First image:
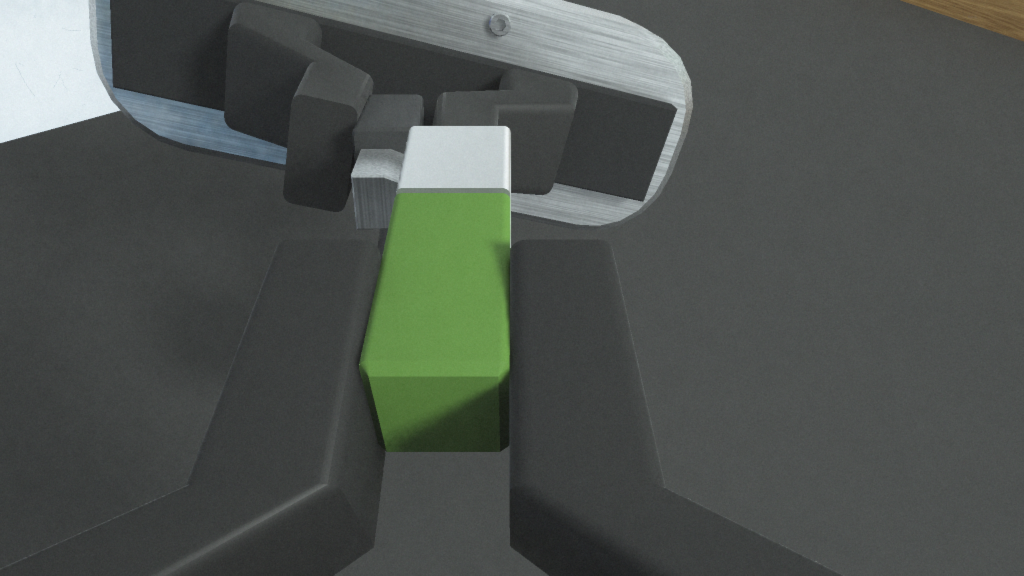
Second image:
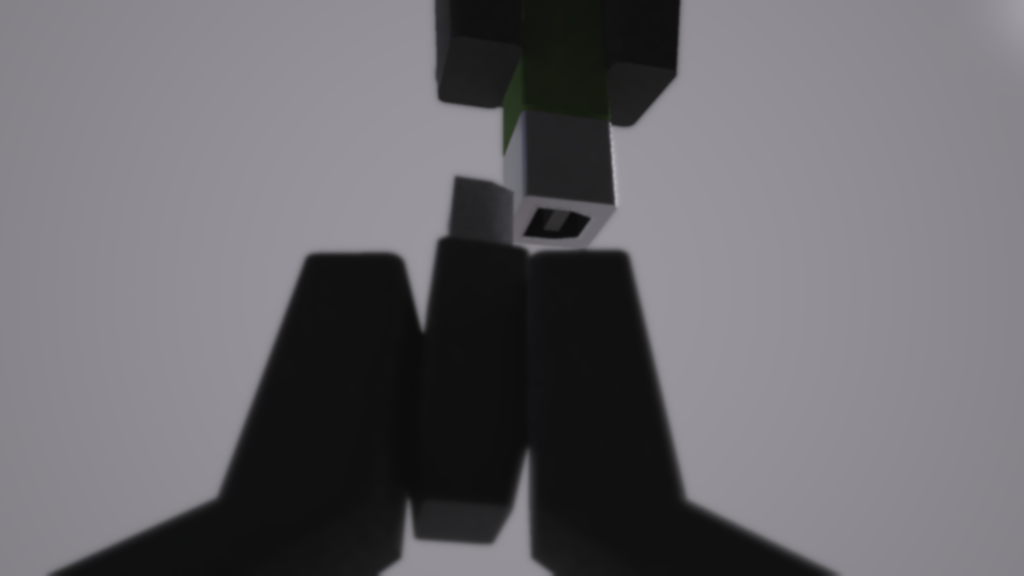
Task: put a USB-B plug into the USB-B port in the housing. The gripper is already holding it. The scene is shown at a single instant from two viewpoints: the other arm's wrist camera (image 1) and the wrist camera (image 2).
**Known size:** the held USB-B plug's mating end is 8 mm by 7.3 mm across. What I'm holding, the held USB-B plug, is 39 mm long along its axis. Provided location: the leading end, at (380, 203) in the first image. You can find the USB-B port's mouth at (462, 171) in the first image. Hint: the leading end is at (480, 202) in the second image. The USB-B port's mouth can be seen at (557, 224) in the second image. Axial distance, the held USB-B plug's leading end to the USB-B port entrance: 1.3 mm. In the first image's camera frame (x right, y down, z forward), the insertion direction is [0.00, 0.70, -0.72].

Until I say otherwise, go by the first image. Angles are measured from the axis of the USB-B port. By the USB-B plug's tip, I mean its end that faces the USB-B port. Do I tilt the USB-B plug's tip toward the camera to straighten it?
No.

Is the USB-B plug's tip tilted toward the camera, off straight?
Yes.

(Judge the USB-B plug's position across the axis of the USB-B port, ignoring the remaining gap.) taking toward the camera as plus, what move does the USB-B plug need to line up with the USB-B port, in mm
+9 mm

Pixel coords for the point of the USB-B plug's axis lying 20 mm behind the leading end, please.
(391, 157)

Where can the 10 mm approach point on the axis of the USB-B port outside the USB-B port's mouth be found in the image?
(466, 131)

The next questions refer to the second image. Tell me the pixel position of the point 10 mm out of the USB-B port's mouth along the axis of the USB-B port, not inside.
(560, 293)

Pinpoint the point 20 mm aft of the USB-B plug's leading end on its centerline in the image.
(471, 339)

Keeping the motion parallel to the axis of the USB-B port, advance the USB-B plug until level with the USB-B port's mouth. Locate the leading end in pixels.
(480, 192)

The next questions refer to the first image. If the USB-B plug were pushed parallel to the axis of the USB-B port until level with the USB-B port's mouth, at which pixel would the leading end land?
(379, 209)
